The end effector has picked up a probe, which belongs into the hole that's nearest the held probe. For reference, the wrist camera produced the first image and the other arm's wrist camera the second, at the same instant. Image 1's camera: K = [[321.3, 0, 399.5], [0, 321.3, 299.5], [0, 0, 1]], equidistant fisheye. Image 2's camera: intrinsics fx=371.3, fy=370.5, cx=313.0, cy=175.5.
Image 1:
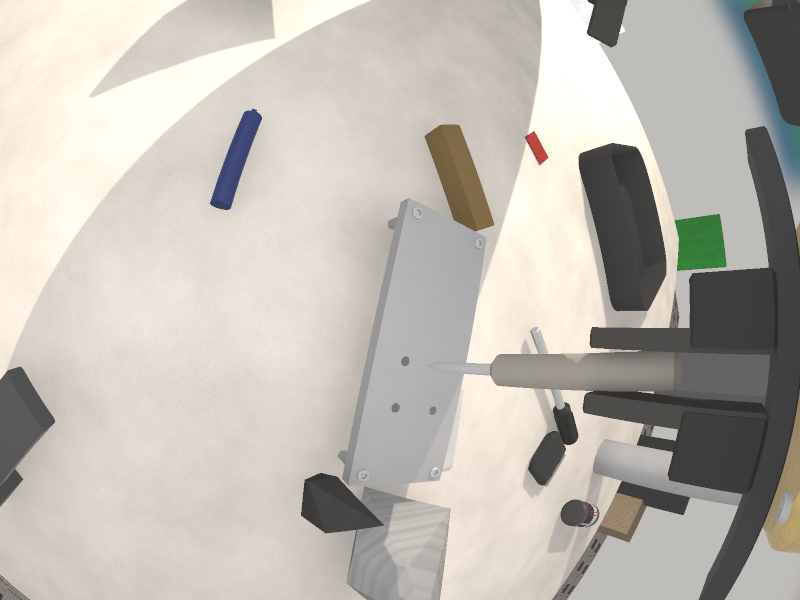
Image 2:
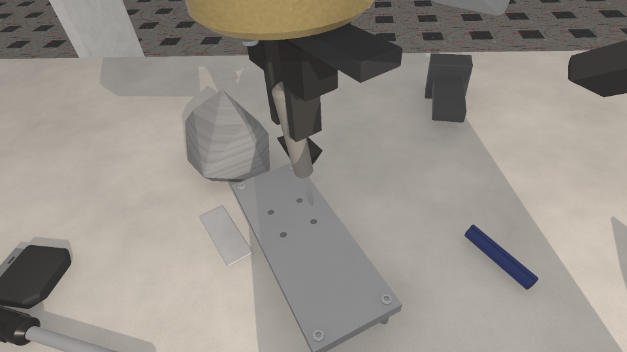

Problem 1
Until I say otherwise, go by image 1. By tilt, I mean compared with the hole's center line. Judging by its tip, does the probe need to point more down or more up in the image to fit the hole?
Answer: up

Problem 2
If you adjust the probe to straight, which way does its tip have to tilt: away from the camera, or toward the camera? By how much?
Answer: Away from the camera, 7 degrees

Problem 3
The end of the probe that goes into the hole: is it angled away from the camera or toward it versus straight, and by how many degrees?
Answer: Toward the camera, 7°
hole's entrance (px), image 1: (405, 361)
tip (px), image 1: (426, 365)
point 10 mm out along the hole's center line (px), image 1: (419, 364)
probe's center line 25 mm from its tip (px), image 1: (479, 369)
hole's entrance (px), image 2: (313, 221)
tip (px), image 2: (312, 205)
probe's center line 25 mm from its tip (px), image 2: (305, 179)
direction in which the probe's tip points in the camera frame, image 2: [0.13, 0.61, 0.78]
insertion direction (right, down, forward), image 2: [0.07, 0.72, 0.69]
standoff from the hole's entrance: 14.7 mm
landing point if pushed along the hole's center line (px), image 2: (313, 221)
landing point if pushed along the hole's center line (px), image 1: (405, 361)
